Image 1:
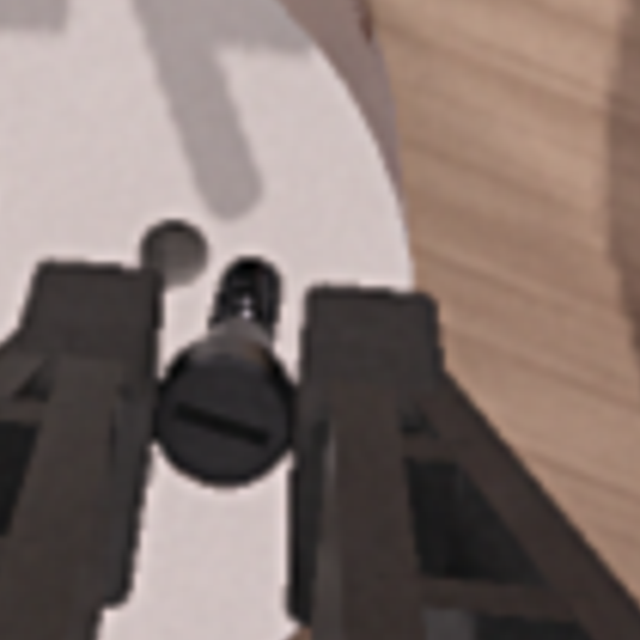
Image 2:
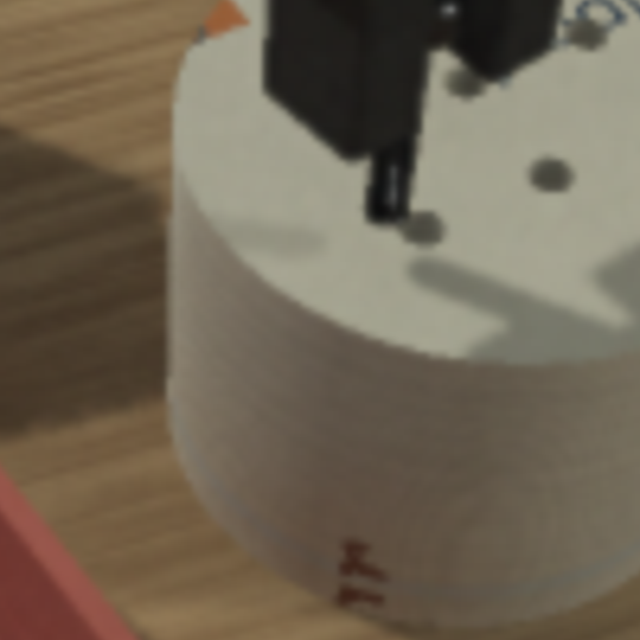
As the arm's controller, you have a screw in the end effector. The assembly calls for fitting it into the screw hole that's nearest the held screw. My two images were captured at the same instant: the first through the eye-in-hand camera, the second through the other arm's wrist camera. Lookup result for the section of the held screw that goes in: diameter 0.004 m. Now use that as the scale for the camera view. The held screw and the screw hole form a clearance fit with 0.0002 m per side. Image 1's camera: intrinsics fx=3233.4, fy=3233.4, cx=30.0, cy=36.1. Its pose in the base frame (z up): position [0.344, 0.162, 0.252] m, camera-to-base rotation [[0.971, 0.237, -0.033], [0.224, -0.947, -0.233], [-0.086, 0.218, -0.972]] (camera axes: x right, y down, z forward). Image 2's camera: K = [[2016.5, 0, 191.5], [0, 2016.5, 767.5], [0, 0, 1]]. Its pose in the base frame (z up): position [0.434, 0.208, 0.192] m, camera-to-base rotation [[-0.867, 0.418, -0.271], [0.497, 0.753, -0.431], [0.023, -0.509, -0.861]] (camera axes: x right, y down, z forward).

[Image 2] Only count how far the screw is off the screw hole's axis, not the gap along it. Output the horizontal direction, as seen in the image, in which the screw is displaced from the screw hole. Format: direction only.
left

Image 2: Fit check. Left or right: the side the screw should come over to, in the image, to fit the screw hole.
Right

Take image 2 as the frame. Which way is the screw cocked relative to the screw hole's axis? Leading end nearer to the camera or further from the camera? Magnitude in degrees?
3.6° nearer

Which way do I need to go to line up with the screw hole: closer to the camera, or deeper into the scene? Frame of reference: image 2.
Deeper into the scene.

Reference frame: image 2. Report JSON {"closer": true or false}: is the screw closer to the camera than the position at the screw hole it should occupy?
{"closer": true}
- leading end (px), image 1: (251, 285)
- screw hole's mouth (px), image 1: (173, 253)
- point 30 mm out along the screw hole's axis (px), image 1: (148, 420)
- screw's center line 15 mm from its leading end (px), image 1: (232, 376)
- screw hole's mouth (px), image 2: (422, 228)
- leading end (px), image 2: (385, 214)
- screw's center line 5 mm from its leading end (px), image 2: (392, 166)
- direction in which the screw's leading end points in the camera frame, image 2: [-0.03, 0.56, 0.83]
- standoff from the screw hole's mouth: 4.3 mm
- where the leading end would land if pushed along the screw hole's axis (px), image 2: (380, 251)
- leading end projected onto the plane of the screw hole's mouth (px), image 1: (252, 264)
